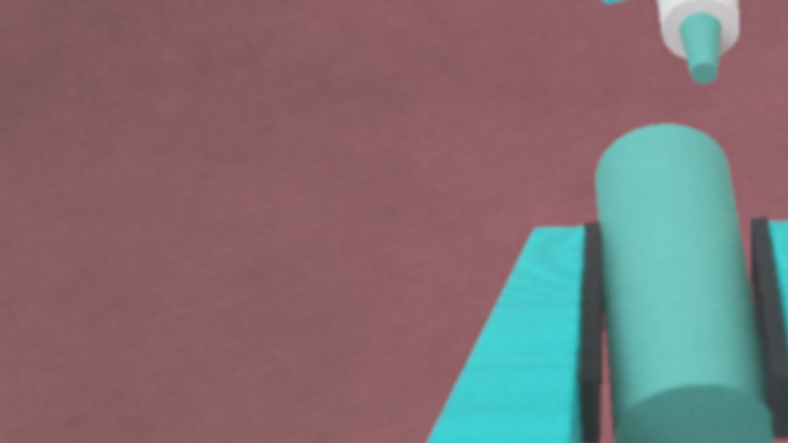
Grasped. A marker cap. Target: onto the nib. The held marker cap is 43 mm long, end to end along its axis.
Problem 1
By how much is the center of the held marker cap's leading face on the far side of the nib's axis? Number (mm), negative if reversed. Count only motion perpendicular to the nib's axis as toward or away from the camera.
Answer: -3.2
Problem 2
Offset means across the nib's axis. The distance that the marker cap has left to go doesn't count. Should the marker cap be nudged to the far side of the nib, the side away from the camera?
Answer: Yes
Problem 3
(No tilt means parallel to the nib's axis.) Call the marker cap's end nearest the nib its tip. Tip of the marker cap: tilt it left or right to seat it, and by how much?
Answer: Right by 3°
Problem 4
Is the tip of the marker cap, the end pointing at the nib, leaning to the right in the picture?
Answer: No
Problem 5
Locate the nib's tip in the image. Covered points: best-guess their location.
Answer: [704, 73]
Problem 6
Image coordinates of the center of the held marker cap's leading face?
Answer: [662, 174]
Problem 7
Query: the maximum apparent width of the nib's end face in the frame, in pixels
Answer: 27 px
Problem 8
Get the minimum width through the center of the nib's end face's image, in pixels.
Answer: 21 px
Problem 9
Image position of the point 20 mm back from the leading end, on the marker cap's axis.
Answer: [675, 284]
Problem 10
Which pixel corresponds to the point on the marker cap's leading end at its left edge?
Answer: [595, 181]
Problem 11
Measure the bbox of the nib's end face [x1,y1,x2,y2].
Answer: [690, 62, 717, 83]
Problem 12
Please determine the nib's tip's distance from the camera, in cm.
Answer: 21.1 cm
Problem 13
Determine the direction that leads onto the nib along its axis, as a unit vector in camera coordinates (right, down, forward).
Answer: [-0.01, -0.60, 0.80]
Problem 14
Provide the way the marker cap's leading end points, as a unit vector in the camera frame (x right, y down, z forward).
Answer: [-0.07, -0.59, 0.80]
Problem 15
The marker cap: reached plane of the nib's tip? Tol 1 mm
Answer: no
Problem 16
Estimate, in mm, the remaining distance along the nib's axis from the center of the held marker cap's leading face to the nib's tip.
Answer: 25.4 mm
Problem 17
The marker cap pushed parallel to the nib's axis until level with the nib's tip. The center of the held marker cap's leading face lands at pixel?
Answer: [657, 58]
